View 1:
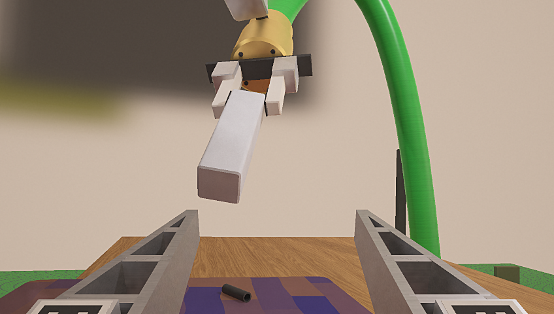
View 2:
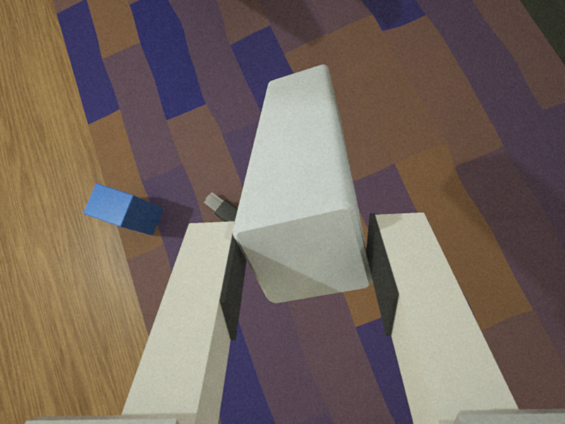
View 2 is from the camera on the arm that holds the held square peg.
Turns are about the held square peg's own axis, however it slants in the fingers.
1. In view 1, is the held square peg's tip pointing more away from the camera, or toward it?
toward

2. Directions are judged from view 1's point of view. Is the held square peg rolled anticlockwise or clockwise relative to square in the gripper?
clockwise

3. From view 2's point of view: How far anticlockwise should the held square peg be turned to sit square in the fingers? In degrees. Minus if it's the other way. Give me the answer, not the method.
-14
